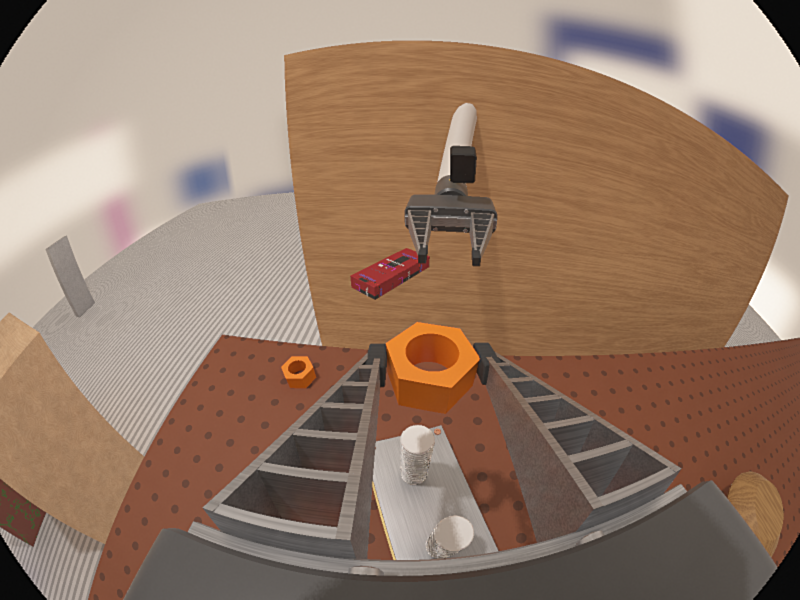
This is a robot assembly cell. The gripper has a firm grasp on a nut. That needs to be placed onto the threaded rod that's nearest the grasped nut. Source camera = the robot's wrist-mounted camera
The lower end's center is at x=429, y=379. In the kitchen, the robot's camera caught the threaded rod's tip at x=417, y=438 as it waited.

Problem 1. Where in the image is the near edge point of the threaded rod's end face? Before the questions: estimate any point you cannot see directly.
x=416, y=452
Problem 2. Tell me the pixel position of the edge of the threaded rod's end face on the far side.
x=419, y=425
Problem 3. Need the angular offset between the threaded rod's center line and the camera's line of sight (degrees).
28°
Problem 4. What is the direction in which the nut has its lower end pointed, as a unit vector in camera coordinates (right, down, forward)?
[0.00, 0.82, 0.57]
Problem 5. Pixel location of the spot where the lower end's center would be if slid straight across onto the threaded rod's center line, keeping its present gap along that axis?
x=423, y=377
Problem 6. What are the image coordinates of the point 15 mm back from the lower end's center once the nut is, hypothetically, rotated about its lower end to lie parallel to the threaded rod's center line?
x=432, y=355
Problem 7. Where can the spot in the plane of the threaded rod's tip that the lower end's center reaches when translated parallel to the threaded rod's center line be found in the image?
x=421, y=440
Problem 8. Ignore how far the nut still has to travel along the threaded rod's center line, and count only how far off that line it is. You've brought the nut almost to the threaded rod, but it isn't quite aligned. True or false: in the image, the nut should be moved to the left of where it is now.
True
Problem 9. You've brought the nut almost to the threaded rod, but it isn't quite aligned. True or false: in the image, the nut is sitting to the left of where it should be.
False
